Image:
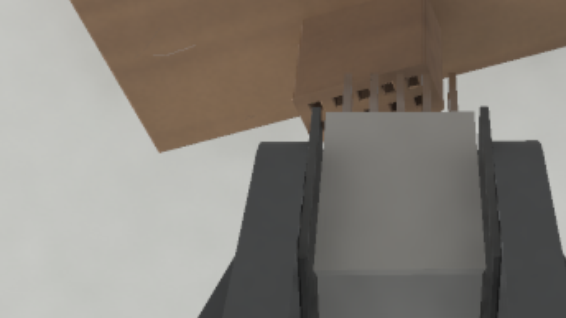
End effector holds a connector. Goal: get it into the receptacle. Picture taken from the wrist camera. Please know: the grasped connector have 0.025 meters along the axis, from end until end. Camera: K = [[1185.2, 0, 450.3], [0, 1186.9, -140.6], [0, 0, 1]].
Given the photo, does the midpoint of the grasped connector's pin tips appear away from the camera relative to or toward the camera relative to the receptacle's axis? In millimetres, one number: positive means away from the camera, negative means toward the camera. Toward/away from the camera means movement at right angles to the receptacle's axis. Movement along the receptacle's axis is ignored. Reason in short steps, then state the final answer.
Leading end at (400, 85), receptacle at (368, 104)
Gap along the axis ≈ 0.9 mm
Pushed straight in, it lands at (400, 79)
Its miss has a component of 25.0 px toward the camera
Scale that way ≈ 7.71 px/mm
Offset = 25.0 / 7.71 = 3.2 mm
Answer: -3.2
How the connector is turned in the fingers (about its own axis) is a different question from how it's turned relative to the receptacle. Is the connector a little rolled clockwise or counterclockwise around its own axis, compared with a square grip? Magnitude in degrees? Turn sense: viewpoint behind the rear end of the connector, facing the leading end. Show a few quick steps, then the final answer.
Across its leading end, its midline runs from (344, 86) to (455, 85)
Square in the fingers, that would run from (344, 86) to (455, 85)
So it's rolled about 0°
Answer: 0°
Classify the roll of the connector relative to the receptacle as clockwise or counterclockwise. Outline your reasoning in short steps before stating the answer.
Across its leading end, its midline runs from (344, 86) to (455, 85)
Matched to the receptacle, that would run from (348, 99) to (453, 72)
So it's rolled about 19° clockwise
Answer: clockwise
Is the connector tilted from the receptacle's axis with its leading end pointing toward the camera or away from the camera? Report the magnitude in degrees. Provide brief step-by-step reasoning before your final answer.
Leading end at (400, 85)
20 mm back along its center line: (399, 245)
If it were straight, that would be at (399, 243)
The difference has a component of 2.5 px away from the camera
At about 8.41 px/mm, that's 2.5 / 8.41 = 0.3 mm
Its rear end leans asin(0.3 / 20) = 1° that way, so its leading end points toward the camera
Answer: 1° toward
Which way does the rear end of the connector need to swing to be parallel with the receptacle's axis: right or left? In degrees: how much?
0°
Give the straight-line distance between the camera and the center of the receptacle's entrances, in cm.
12.2 cm
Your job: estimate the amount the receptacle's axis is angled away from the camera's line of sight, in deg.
41
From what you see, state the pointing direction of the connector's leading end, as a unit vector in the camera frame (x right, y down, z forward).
[-0.04, -0.51, 0.86]
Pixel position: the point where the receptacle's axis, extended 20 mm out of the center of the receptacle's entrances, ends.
(362, 261)
